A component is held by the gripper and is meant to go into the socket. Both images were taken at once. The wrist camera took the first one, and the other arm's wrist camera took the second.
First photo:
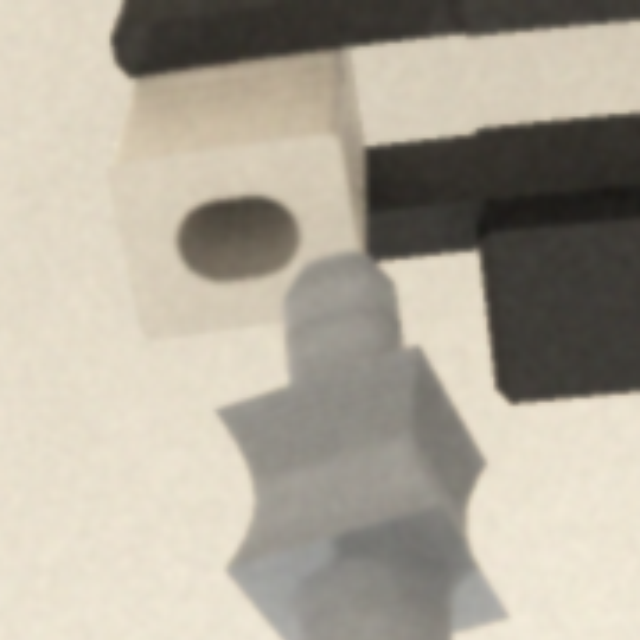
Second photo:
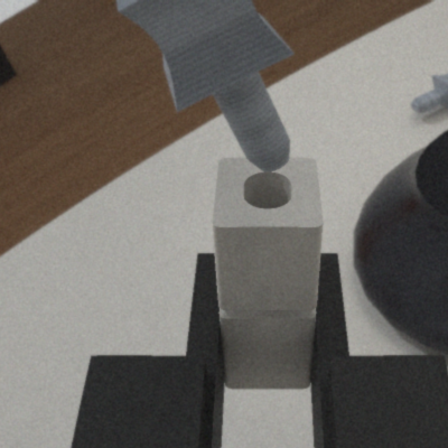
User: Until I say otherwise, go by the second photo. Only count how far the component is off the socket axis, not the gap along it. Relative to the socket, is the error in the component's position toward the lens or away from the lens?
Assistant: Toward the lens

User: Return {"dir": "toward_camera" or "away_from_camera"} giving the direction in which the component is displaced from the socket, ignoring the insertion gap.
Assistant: {"dir": "toward_camera"}

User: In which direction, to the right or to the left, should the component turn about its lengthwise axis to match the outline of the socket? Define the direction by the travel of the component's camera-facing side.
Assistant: left

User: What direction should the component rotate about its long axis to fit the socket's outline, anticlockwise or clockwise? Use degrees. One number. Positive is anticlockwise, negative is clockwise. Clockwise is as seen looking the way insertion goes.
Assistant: -14

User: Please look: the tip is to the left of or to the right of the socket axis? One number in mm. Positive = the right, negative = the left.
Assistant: 1

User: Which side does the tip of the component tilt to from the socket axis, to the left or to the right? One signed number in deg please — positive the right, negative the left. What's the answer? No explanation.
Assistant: 22

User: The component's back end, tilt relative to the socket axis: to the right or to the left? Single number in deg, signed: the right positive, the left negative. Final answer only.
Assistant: -22
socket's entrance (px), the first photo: (238, 239)
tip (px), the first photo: (336, 273)
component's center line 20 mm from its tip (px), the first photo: (366, 542)
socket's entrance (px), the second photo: (267, 189)
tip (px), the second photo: (273, 158)
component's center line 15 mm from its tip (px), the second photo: (213, 40)
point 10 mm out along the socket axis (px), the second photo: (267, 118)
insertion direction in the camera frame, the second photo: [0.00, 0.68, 0.73]
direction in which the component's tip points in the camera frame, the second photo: [0.38, 0.60, 0.70]
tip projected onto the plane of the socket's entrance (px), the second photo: (272, 221)
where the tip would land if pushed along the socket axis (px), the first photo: (337, 217)

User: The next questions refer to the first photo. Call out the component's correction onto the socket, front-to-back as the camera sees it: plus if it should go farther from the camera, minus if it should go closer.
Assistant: +2 mm

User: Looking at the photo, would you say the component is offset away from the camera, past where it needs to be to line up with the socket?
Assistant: No
